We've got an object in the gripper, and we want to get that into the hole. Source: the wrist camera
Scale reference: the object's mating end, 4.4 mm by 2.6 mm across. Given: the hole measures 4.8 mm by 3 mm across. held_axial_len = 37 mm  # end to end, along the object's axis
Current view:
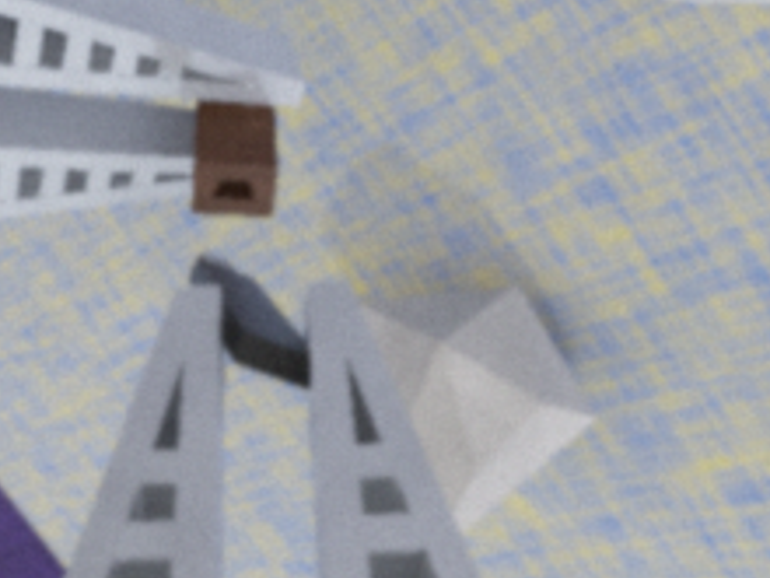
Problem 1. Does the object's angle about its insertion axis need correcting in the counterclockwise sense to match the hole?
Yes.
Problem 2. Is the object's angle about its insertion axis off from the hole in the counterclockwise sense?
No.
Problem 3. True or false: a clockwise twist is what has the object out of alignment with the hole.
True
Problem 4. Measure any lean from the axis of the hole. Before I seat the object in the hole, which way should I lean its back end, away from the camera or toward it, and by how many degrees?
Away from the camera, by 34 degrees.
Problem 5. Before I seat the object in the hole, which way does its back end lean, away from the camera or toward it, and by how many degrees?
Toward the camera, by 34 degrees.
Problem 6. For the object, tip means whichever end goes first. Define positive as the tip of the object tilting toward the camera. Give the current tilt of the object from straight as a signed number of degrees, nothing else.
-34
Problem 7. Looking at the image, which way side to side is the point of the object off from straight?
Left
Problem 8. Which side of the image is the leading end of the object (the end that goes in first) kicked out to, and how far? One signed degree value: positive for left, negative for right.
9°
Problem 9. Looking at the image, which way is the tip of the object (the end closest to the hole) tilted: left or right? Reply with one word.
left
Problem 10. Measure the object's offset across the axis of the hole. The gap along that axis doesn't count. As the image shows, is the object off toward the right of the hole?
No
